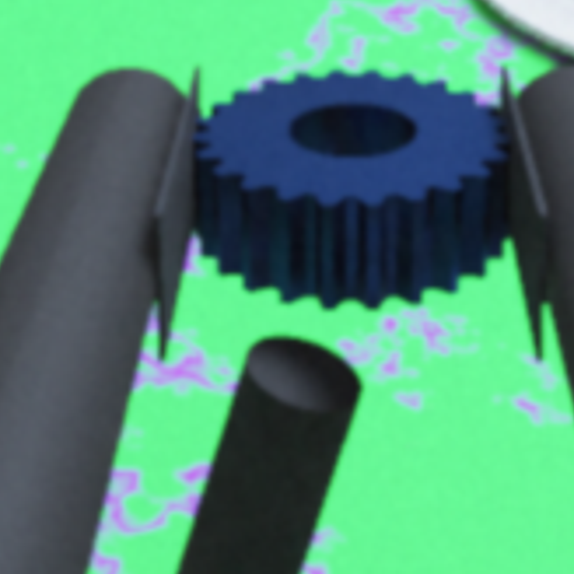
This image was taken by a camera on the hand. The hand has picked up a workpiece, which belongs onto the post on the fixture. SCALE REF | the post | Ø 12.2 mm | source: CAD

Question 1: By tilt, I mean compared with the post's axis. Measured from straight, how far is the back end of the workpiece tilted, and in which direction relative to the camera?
4°, toward the camera

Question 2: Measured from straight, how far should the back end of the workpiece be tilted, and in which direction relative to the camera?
4°, away from the camera

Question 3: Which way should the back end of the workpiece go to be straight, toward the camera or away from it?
Away from the camera, by 4°.

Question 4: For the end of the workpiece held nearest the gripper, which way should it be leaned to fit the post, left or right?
right

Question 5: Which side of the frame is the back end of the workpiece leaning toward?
Left

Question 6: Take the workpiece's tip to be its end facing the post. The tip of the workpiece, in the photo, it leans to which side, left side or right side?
right
